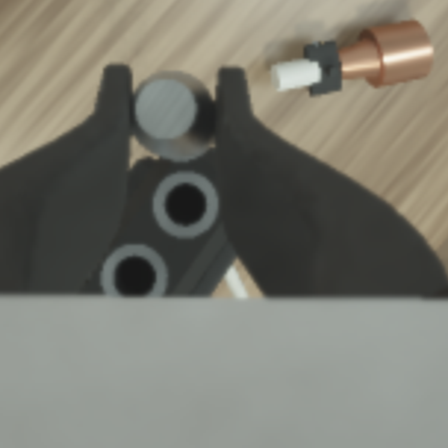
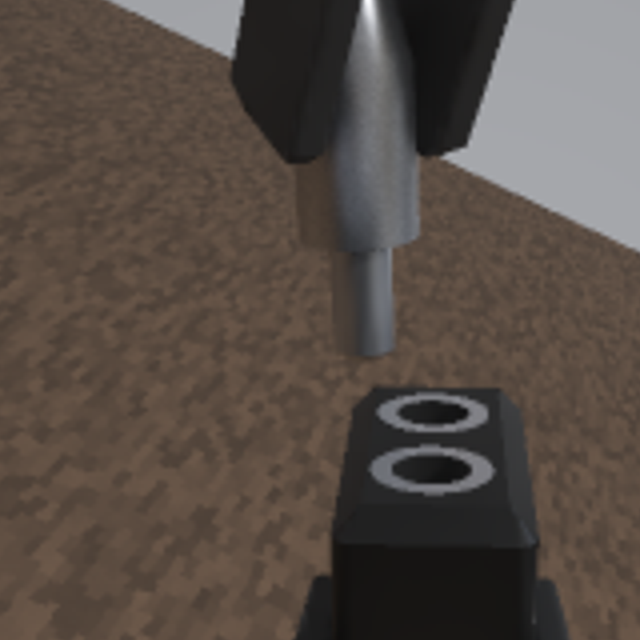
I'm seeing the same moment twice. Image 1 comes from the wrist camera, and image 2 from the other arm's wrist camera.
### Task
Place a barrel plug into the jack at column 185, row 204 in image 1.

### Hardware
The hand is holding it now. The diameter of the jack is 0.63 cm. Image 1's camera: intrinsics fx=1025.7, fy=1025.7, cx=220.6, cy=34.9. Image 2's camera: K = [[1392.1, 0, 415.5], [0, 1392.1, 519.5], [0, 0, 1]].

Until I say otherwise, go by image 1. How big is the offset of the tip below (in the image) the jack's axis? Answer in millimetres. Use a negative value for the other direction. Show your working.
Tip at (187, 126), jack at (185, 204)
Gap along the axis ≈ 2.1 mm
Pushed straight in, it lands at (187, 127)
Its miss has a component of 77.5 px up in the image
Scale that way ≈ 6.89 px/mm
Offset = 77.5 / 6.89 = 11.2 mm
So: -11.2

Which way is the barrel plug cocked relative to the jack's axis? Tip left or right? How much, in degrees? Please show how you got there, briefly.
Tip at (187, 126)
30 mm back along its center line: (167, 110)
If it were straight, that would be at (180, 111)
The difference has a component of 13.2 px left
At about 8.61 px/mm, that's 13.2 / 8.61 = 1.5 mm
Its back end leans asin(1.5 / 30) = 3° that way, so its tip points right
So: 3° right
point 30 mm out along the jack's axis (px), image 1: (179, 209)
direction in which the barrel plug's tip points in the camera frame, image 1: [0.04, 0.15, 0.99]
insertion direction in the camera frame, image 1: [-0.01, 0.15, 0.99]
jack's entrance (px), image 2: (433, 413)
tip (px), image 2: (365, 355)
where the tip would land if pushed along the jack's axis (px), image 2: (365, 377)
